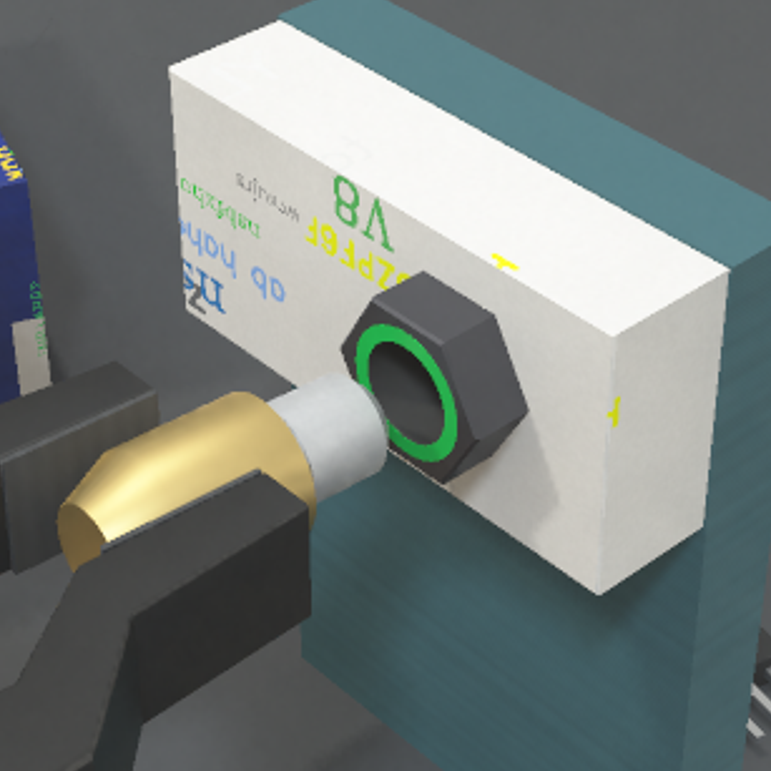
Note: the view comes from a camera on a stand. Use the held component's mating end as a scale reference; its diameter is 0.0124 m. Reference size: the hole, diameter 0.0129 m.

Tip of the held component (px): [363, 417]
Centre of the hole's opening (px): [405, 393]
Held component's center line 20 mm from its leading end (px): [221, 488]
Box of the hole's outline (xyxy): [368, 341, 444, 444]
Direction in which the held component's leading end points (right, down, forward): [0.75, -0.36, 0.56]
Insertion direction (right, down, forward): [0.73, -0.40, 0.56]
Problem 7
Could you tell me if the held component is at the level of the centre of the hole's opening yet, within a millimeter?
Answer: No
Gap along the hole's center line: 0.004 m
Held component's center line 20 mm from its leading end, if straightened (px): [224, 495]
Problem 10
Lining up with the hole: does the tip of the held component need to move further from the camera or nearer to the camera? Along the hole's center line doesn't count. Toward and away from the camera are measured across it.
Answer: Nearer
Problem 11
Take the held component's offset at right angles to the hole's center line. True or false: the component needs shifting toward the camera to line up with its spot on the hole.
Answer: True
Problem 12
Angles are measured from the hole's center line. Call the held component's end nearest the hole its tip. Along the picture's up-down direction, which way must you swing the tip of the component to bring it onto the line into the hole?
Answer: Upward
